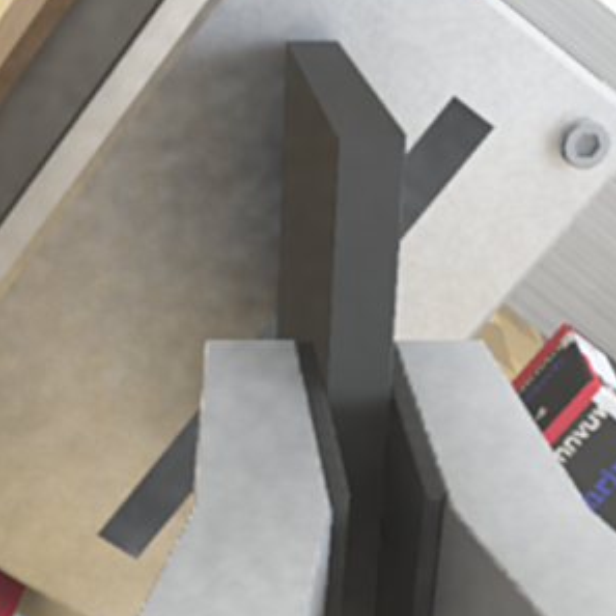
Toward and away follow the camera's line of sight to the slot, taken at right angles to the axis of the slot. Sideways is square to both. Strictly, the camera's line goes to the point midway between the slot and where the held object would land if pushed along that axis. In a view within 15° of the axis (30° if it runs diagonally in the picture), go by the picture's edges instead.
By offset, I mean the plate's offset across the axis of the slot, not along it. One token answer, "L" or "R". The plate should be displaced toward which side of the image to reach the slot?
L
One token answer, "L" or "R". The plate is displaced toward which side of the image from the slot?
R
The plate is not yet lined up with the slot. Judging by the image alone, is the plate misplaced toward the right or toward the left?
Toward the right
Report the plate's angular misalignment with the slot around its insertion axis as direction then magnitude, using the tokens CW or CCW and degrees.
CCW 37
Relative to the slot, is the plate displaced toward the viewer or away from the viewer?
Toward the viewer
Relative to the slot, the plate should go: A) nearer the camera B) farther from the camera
B
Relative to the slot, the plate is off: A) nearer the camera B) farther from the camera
A
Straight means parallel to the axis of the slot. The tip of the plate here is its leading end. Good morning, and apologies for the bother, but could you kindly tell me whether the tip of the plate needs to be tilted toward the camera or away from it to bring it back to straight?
Toward
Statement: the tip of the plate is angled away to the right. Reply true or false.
true
